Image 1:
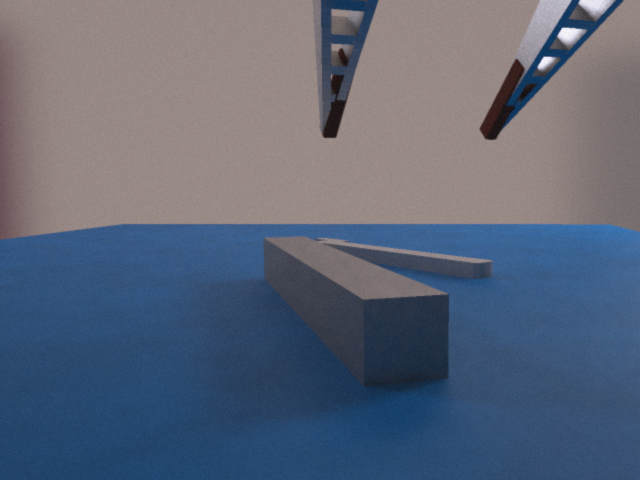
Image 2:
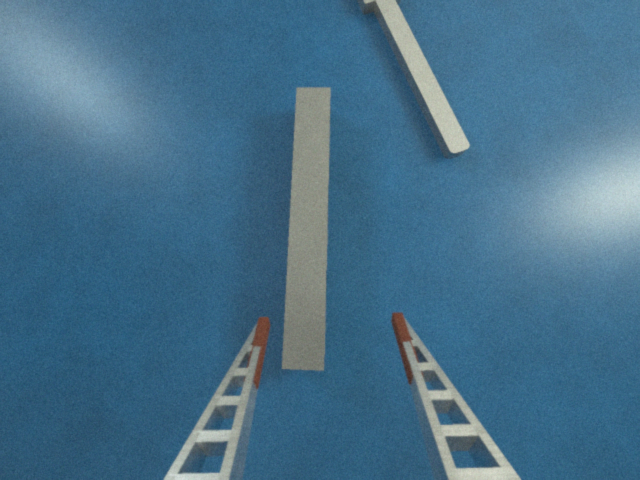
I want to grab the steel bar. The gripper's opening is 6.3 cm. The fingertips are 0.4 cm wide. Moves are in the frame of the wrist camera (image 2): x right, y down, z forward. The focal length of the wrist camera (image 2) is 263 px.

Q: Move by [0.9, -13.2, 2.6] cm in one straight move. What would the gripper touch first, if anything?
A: Nothing

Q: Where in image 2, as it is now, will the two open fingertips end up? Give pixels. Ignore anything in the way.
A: [291, 94] and [393, 88]

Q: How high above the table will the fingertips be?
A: 8.4 cm
